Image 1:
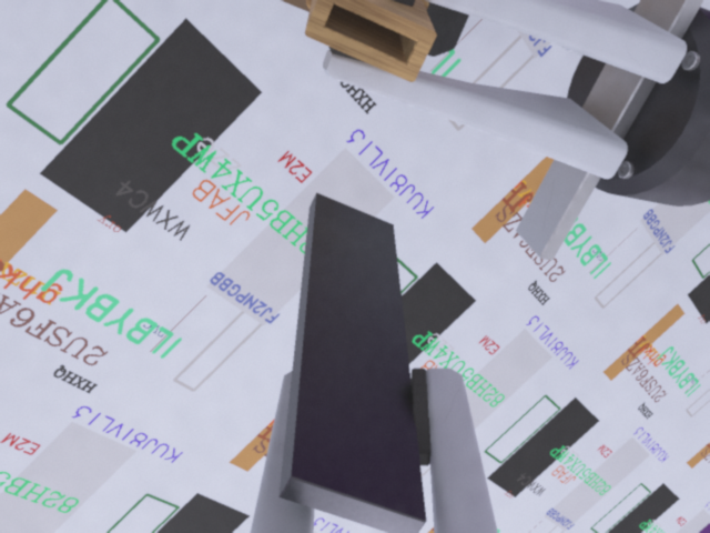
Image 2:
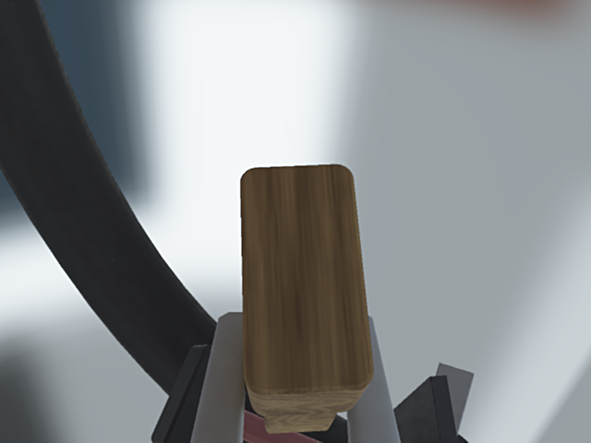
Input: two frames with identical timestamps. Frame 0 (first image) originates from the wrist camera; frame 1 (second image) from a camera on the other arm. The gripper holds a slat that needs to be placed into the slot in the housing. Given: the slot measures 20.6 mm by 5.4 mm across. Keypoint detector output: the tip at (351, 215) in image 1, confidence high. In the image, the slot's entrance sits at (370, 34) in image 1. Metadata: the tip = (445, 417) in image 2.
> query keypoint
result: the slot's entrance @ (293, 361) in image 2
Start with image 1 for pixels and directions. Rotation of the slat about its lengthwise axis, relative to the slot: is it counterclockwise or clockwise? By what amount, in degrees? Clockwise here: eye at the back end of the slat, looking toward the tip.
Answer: clockwise, 1°
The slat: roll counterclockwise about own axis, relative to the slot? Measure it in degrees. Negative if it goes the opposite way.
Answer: -1
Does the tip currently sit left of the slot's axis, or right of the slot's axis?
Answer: left
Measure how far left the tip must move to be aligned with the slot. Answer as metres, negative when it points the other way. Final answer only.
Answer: -0.006
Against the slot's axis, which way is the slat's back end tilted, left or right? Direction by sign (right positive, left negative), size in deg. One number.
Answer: 0
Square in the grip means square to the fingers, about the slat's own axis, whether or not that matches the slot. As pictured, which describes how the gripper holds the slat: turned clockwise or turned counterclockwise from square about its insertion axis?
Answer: It's held turned clockwise from square.
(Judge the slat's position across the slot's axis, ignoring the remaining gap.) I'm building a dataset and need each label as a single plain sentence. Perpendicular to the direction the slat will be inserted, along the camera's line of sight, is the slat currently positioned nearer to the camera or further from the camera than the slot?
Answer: It is positioned further from the camera.
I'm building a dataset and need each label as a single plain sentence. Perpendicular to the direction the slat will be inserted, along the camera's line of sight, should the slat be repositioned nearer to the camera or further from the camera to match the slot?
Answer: It should be repositioned nearer to the camera.
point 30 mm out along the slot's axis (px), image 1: (374, 70)
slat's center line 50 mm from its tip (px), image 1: (352, 342)
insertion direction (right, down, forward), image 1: [-0.01, -0.49, 0.87]
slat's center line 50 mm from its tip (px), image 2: (406, 439)
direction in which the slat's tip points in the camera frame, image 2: [0.02, -0.41, -0.91]
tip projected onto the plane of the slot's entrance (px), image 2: (468, 404)
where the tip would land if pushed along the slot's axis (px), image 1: (351, 181)
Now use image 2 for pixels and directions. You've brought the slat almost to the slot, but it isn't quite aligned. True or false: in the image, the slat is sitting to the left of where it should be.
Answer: False
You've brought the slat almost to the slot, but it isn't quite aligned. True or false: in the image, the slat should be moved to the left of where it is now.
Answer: True
